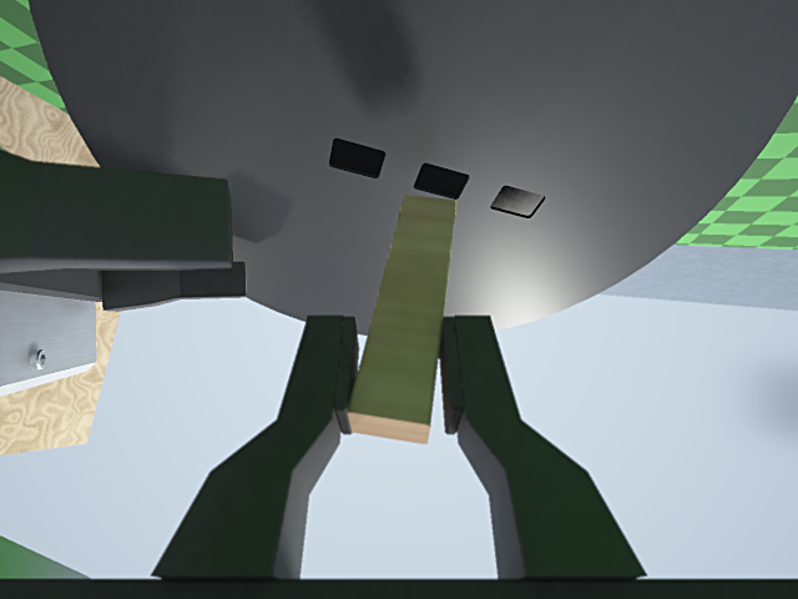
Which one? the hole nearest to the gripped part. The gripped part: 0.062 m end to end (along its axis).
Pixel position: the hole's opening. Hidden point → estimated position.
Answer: (441, 182)

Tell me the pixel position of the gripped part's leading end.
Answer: (429, 211)

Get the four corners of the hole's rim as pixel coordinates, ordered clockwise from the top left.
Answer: (423, 161), (471, 175), (457, 200), (412, 188)

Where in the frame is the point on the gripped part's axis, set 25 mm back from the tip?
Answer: (416, 276)

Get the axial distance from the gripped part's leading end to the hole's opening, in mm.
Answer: 13

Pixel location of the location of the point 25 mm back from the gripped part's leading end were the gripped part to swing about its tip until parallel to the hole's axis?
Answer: (432, 281)

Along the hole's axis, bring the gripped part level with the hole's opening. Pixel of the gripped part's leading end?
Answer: (427, 181)

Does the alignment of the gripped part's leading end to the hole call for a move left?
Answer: No

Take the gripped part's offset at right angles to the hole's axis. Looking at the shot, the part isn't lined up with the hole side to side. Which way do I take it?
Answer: Right

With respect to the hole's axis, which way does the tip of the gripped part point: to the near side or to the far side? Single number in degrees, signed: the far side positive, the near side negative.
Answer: 4

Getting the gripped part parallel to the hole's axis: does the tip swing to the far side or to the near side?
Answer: Near side

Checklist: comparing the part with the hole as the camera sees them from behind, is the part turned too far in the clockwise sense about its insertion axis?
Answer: No

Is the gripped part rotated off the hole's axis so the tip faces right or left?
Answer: Right

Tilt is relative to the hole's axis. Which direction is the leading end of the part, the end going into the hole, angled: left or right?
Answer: right

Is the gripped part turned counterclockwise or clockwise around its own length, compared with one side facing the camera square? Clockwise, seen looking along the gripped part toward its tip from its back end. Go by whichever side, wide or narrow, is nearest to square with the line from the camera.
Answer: Counterclockwise
